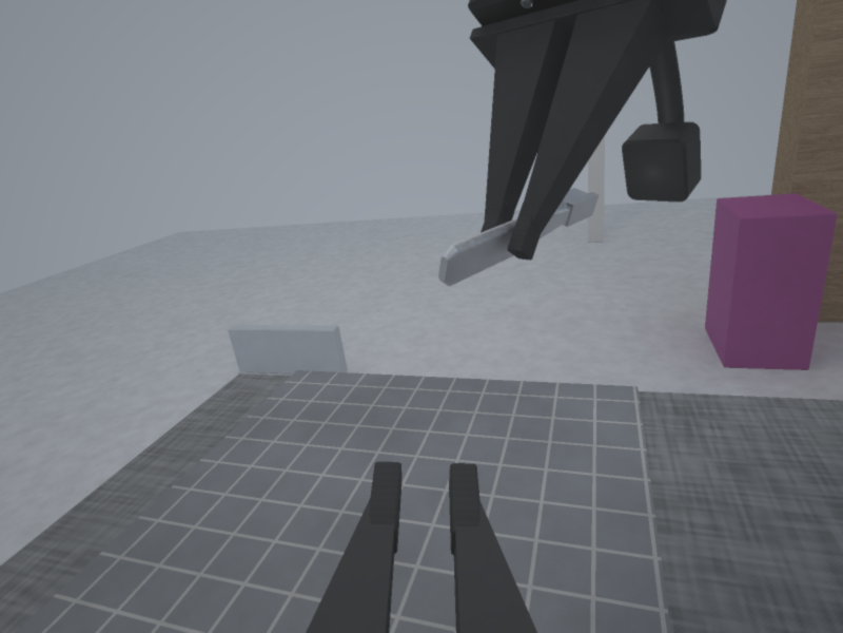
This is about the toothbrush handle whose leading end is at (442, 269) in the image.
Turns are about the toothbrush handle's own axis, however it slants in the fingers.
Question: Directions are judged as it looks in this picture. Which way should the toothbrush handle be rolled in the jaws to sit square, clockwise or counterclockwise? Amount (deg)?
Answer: 19° counterclockwise
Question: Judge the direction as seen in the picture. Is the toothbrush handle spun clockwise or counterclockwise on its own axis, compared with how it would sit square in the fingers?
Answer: clockwise
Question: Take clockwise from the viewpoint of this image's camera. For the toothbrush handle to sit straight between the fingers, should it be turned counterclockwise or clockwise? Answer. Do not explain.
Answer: counterclockwise
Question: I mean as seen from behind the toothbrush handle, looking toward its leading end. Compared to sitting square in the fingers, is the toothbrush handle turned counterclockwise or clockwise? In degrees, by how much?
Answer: 19° counterclockwise
